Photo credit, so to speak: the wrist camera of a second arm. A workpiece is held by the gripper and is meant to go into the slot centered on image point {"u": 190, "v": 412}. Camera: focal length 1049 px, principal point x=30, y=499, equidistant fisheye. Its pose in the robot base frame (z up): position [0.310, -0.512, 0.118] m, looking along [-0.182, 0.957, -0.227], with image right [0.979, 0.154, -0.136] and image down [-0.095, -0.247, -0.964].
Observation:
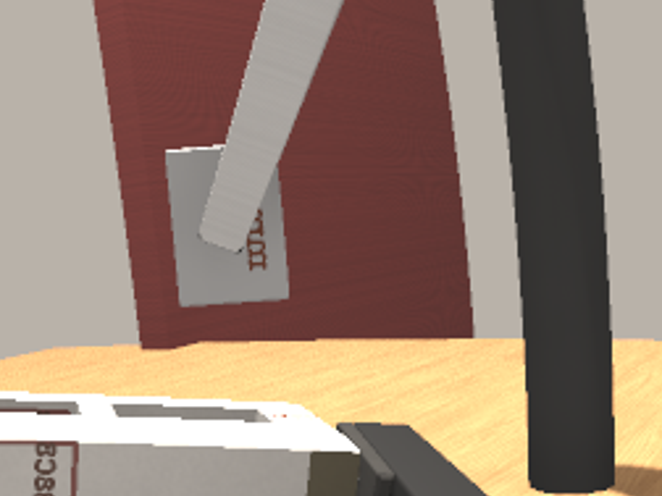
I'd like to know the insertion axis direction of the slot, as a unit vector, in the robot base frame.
[-0.17, 0.01, -0.98]

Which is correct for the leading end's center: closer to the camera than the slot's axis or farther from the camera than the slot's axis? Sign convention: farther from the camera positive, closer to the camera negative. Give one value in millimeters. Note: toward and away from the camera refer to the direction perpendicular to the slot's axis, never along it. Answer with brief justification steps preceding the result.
Leading end at x=234, y=302, slot at x=190, y=412
Gap along the axis ≈ 11.6 mm
Pushed straight in, it lands at x=230, y=365
Its miss has a component of 48.6 px farther from the camera
Scale that way ≈ 0.94 px/mm
Offset = 48.6 / 0.94 = 51.7 mm
=> 51.7

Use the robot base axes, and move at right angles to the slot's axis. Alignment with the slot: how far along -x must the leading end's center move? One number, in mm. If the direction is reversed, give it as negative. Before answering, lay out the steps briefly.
Move right ≈ -5.7 mm, along [0.98, -0.03, -0.17]
Move farther from the camera ≈ -51.7 mm, along [0.03, 1.00, 0.00]
x: -5.7 × 0.98 + -51.7 × 0.03 = -7.1 mm
=> 7.1

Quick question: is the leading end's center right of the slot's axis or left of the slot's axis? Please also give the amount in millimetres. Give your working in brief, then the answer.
Leading end at x=234, y=302, slot at x=190, y=412
Gap along the axis ≈ 11.6 mm
Pushed straight in, it lands at x=230, y=365
Its miss has a component of 36.3 px right
Scale that way ≈ 6.34 px/mm
Offset = 36.3 / 6.34 = 5.7 mm
=> 5.7 mm right

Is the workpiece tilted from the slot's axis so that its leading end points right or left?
Right

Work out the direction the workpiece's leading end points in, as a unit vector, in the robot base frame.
[-0.03, -0.03, -1.00]

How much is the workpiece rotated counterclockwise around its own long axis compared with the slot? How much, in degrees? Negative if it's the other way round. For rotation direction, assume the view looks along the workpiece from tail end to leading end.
-12

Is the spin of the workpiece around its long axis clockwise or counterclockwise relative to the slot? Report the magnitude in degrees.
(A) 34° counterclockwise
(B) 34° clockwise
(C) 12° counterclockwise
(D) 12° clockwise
D

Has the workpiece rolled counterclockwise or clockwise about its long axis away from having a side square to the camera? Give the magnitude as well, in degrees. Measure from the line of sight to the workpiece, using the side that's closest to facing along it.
1° clockwise
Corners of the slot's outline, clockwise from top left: x=109, y=402, x=257, y=408, x=274, y=423, x=116, y=416
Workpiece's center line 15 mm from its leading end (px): x=227, y=219
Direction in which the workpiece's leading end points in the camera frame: [0.10, 0.97, 0.20]
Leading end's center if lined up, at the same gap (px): x=195, y=326
